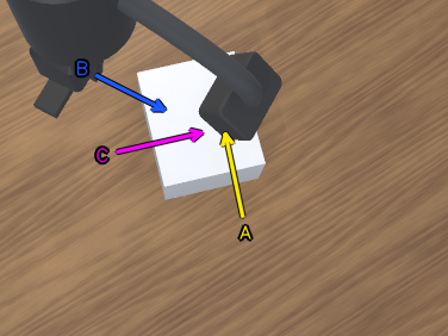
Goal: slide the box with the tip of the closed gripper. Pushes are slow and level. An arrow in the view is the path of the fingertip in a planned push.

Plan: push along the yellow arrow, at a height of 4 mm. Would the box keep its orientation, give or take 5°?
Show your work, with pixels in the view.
The push goes from (242, 216) to (225, 134).
In the view, it goes mostly up.
The center of mass is at (199, 127). Projected to the push's height, it's at (198, 134).
The push's line passes right of the center of mass.
Pushing up, right of the center of mass, turns it counterclockwise.
Answer: No
